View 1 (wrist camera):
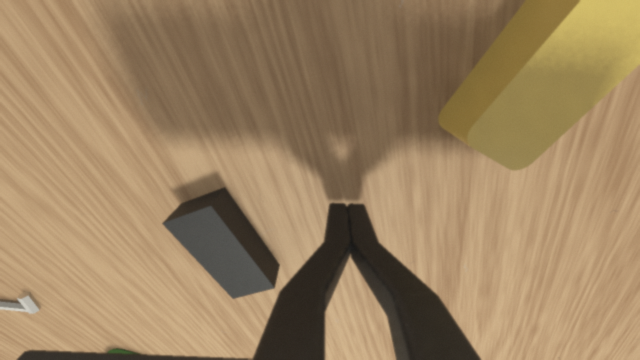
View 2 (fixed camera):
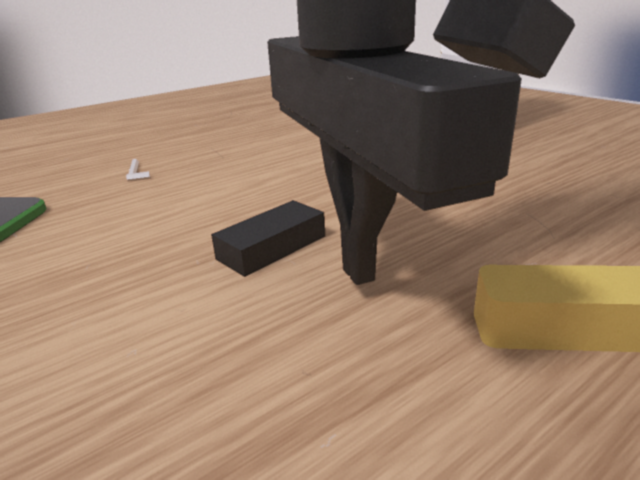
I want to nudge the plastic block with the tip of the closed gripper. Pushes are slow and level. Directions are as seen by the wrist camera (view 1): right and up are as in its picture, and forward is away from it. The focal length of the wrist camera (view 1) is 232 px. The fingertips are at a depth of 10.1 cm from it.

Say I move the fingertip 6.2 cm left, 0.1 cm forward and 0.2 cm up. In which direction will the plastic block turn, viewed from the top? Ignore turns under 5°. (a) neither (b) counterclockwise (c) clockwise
b
